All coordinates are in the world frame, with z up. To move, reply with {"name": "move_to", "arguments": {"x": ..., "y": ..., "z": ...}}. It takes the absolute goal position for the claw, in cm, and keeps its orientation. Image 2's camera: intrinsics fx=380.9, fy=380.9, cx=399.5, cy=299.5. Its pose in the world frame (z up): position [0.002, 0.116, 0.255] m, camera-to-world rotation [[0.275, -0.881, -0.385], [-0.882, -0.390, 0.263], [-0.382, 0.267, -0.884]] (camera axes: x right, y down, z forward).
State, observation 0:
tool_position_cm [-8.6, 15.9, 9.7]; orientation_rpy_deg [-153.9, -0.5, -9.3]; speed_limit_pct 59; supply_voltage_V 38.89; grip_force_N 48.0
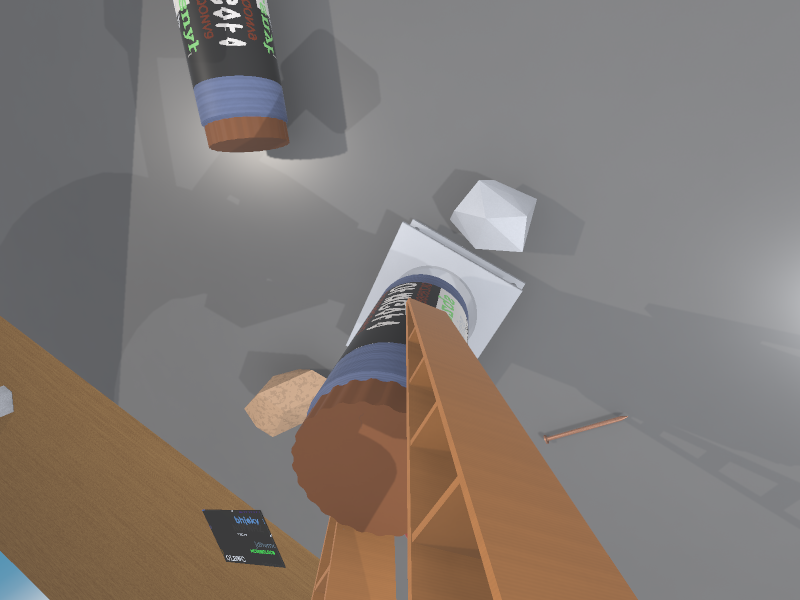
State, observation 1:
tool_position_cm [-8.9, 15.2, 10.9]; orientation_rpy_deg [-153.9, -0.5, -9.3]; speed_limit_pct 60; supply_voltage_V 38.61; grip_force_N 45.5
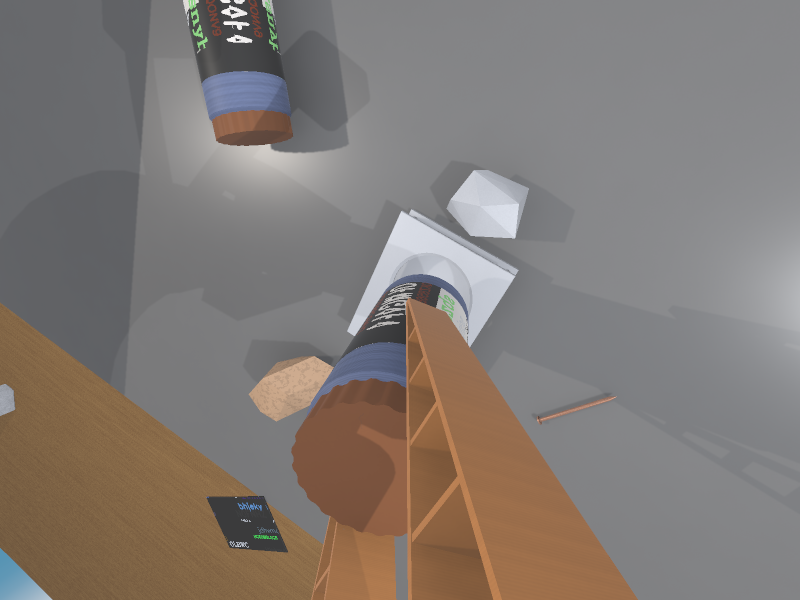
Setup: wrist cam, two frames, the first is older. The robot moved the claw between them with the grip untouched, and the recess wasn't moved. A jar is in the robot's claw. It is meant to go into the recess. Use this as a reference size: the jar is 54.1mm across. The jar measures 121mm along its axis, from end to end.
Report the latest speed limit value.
60%
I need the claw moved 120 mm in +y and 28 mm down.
{"name": "move_to", "arguments": {"x": -8.9, "y": 27.2, "z": 8.1}}
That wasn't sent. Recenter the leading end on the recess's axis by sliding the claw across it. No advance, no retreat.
{"name": "move_to", "arguments": {"x": -8.8, "y": 15.9, "z": 10.9}}
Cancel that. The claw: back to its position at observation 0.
{"name": "move_to", "arguments": {"x": -8.6, "y": 15.9, "z": 9.7}}
